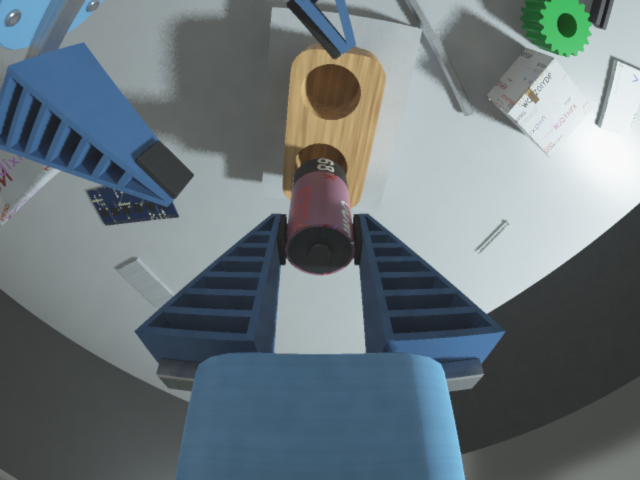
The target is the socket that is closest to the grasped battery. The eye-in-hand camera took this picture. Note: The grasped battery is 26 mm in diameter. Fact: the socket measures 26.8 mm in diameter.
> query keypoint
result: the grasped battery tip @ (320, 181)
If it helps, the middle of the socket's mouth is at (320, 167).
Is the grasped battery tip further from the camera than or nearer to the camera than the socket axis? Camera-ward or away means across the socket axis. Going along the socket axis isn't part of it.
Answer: further
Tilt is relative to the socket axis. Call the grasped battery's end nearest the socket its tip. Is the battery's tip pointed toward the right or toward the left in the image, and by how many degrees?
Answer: Toward the left, 5°
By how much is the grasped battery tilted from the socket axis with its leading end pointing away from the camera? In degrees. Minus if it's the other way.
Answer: 0
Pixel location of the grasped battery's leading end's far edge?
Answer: (316, 203)
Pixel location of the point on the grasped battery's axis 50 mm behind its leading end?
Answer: (320, 252)
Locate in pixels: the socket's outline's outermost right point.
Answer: (346, 172)
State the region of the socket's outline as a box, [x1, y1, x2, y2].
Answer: [294, 143, 347, 190]
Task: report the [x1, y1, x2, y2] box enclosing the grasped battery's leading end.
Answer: [293, 157, 346, 203]
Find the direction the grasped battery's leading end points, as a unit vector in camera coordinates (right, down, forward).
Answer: [0.00, -0.66, 0.76]
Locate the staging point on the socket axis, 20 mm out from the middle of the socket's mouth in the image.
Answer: (317, 188)
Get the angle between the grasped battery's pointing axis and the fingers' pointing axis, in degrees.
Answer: 0 degrees
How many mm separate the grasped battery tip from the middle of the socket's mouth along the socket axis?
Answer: 7 mm
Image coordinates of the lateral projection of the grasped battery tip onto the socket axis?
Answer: (319, 174)
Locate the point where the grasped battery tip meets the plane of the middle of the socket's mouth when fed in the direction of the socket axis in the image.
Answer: (321, 174)
